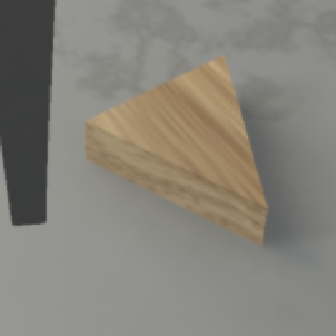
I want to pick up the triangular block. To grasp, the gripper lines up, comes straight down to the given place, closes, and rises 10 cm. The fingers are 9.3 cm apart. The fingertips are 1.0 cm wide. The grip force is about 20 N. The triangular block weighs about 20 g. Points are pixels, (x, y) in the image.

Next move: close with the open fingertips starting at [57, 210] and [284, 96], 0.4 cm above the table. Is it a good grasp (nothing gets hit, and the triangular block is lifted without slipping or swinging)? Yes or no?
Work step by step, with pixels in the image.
Way in: clear.
The fingers overlap it by 1.6 cm from their tips.
Width at the pads: 4.5 cm
Once gripped, the pads press on it about 25° from head-on.
Weight: about 20 g
Center of mass: [190, 144], 0.4 cm horizontally from the middle of where it's gripped
The pads can hold that.
Answer: Yes
